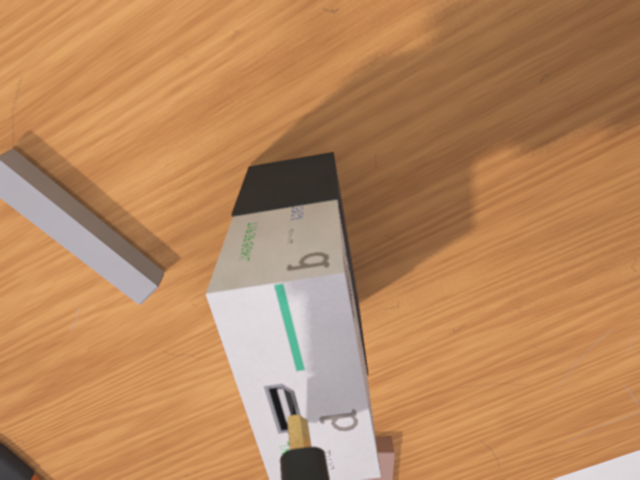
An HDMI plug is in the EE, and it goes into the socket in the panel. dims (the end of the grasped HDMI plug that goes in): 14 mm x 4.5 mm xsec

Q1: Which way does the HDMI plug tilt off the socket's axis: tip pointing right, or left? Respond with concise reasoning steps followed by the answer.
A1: Tip at (298, 434)
10 mm back along its center line: (303, 474)
If it were straight, that would be at (296, 473)
The difference has a component of 6.9 px right
At about 4.74 px/mm, that's 6.9 / 4.74 = 1.5 mm
Its back end leans asin(1.5 / 10) = 9° that way, so its tip points left
=> Left
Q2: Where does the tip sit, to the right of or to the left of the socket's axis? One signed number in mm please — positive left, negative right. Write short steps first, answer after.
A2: Tip at (298, 434), socket at (284, 408)
Gap along the axis ≈ 6.9 mm
Pushed straight in, it lands at (298, 411)
Its miss has a component of 14.2 px right
Scale that way ≈ 4.16 px/mm
Offset = 14.2 / 4.16 = 3.4 mm
=> -3.4
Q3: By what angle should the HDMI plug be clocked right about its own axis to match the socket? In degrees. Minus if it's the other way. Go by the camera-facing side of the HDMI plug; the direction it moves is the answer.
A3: -10
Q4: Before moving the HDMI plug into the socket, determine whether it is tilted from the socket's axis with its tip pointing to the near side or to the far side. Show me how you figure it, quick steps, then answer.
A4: Tip at (298, 434)
10 mm back along its center line: (303, 474)
If it were straight, that would be at (296, 473)
The difference has a component of 1.3 px to the far side
At about 3.11 px/mm, that's 1.3 / 3.11 = 0.4 mm
Its back end leans asin(0.4 / 10) = 2° that way, so its tip points to the near side
=> Near side
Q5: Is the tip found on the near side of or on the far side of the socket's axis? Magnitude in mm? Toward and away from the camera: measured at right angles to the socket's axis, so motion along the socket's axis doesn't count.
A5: 0.6 mm to the far side
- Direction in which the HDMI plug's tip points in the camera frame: [-0.15, -0.51, 0.85]
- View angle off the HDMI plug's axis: 53°
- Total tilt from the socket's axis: 9°
